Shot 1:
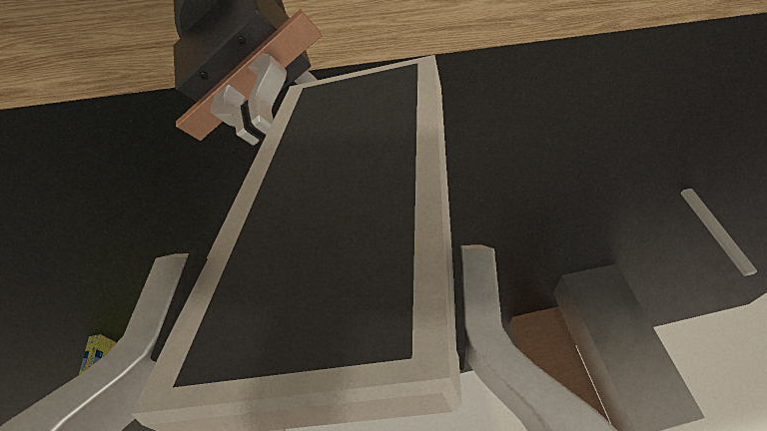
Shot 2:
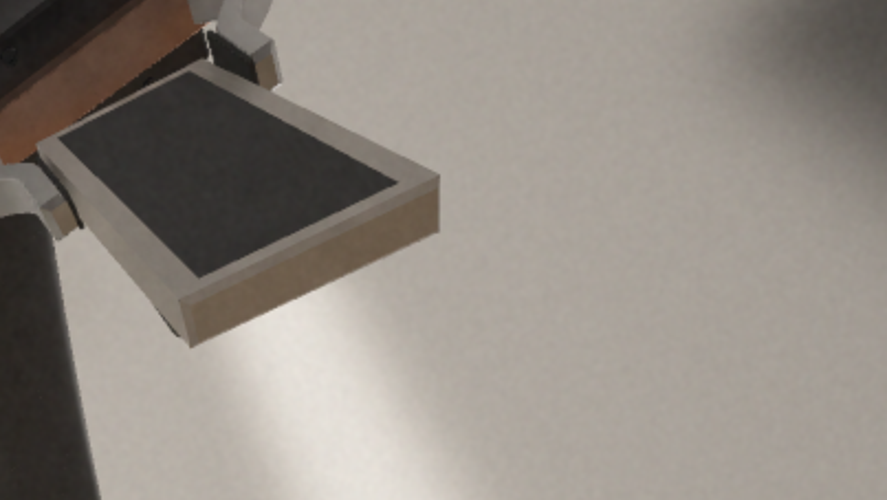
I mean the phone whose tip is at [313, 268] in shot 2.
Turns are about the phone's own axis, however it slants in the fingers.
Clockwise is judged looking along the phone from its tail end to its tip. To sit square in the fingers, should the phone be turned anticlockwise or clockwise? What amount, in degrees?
Clockwise, 9°
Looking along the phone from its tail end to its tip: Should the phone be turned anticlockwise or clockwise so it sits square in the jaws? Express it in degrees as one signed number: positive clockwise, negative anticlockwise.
9
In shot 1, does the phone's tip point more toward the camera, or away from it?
Away
